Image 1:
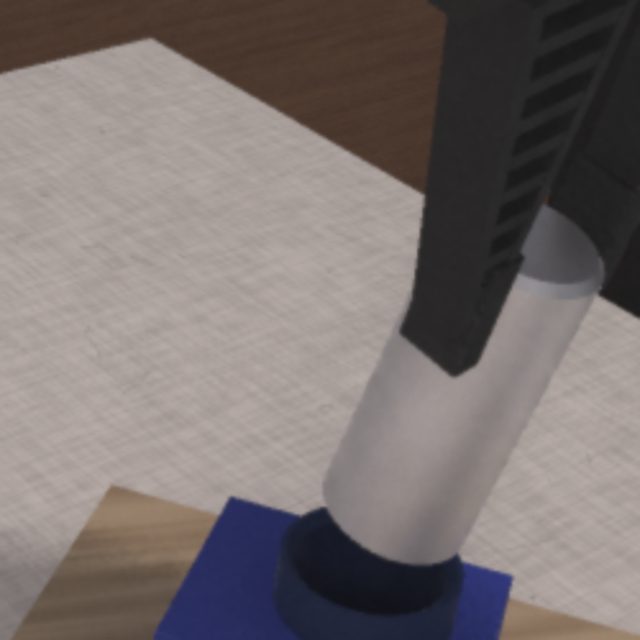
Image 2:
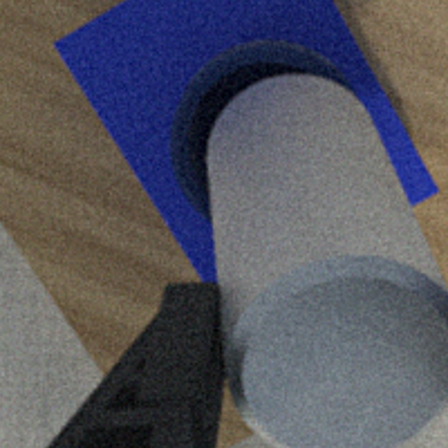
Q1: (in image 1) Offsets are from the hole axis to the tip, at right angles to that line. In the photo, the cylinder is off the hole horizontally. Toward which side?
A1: The right side
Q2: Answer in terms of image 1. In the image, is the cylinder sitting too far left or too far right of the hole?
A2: Right
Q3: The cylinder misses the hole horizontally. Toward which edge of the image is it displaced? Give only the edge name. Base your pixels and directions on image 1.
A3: right
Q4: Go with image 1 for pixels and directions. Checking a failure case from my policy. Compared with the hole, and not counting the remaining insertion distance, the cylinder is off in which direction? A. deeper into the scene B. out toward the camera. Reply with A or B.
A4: A
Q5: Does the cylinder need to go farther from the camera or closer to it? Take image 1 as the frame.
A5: Closer to the camera, by 3.6 mm.
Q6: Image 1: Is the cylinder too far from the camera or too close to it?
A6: Too far from the camera, by 3.6 mm.
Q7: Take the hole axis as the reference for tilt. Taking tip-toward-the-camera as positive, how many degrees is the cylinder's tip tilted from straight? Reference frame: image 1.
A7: -4 degrees
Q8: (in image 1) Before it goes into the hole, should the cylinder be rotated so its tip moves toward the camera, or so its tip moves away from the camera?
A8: It should be rotated so its tip moves toward the camera.
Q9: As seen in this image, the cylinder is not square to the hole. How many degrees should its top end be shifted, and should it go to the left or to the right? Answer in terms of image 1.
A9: 12 degrees, to the left
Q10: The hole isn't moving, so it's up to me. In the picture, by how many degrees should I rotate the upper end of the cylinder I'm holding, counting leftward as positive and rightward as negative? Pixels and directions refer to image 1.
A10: 12°
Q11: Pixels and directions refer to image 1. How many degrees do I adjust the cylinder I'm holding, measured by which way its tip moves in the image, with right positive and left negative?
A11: 12°
